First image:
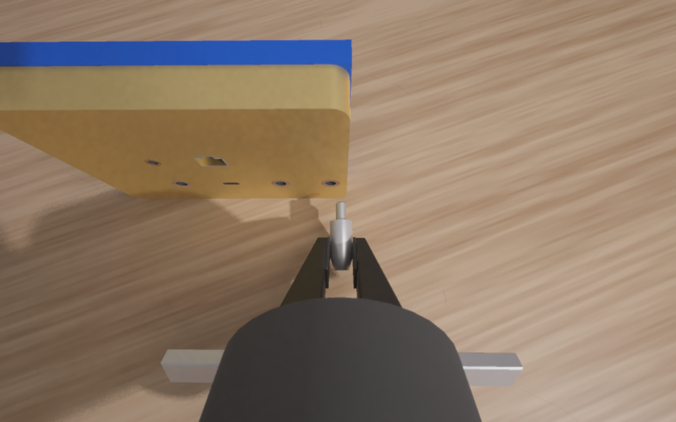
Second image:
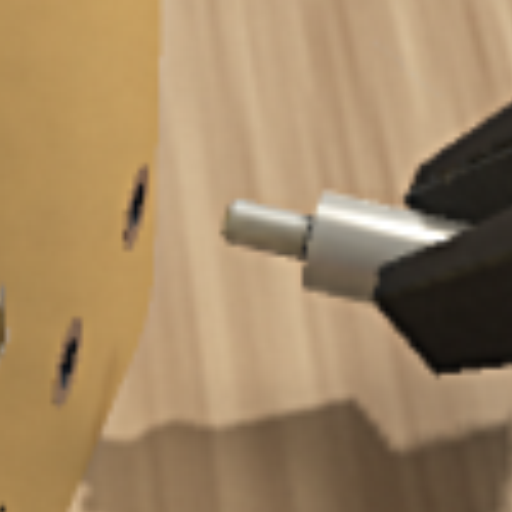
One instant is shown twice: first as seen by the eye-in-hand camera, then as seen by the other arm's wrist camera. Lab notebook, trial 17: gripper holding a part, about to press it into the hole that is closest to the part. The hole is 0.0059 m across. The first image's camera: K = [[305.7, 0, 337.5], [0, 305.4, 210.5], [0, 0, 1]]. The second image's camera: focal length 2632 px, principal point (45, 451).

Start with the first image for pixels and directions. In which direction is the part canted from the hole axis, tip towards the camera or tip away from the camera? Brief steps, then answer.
If it were straight, the part would be seen about 72° from end-on
It's seen about 75° from end-on
Its rear end leans 75 - 72 = 3° away from the camera, so its tip points towards the camera
Answer: towards
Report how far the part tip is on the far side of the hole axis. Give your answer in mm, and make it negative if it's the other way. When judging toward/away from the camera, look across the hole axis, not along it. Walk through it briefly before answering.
The first image: tip at (340, 202), hole at (330, 183)
The second image: tip at (225, 219), hole at (136, 207)
Let g be the gap along the axis, d the offset away from the first image's camera, and s the offset to the right in the first image
s ≈ 5.5 mm
In the first image it looks 10.5 mm out along the axis: 0.93 g + 0.37 d - 0.01 s = 10.5
In the second image it looks -0.7 mm across the axis (down is positive): 0.75 d - 0.67 s = -0.7
Solving: g = 9.8 mm, d = 4.0 mm
Answer: 4.0
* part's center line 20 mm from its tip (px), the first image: (341, 238)
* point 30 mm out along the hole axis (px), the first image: (330, 236)
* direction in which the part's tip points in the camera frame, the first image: [-0.01, -0.97, 0.24]
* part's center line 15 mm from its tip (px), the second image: (345, 247)
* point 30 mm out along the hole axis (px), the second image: (382, 257)
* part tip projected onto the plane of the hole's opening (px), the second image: (148, 204)
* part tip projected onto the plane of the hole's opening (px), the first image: (340, 186)
